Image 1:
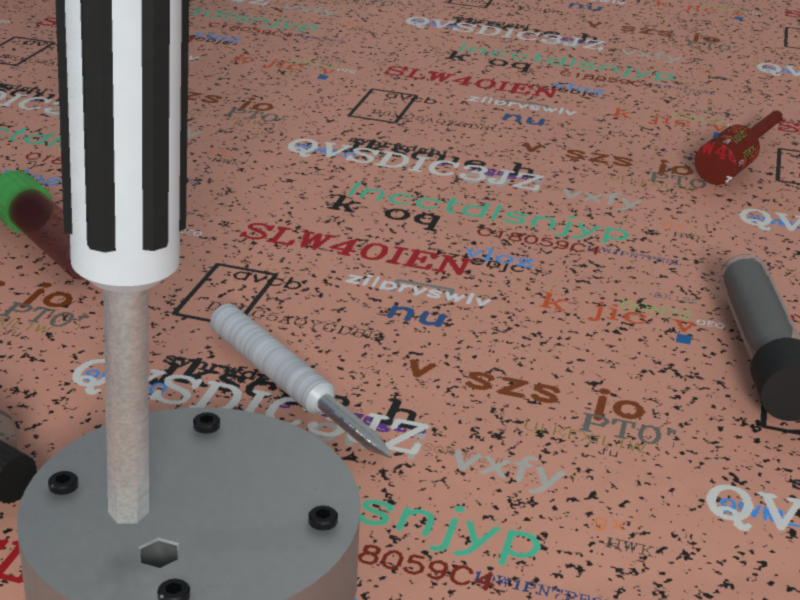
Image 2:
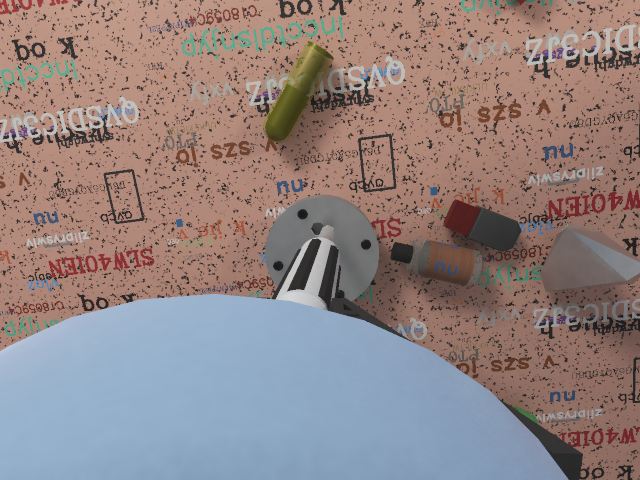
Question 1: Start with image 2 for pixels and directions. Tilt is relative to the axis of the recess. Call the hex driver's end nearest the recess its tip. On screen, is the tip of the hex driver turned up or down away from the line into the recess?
up
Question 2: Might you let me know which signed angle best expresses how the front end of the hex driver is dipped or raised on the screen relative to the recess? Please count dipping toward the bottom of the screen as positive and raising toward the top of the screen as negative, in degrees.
-1.5°
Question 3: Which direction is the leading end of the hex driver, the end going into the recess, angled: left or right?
right
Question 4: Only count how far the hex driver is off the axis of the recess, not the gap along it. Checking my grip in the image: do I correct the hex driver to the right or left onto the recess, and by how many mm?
Left, 7 mm
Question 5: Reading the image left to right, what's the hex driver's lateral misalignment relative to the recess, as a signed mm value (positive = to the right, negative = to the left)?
+7 mm
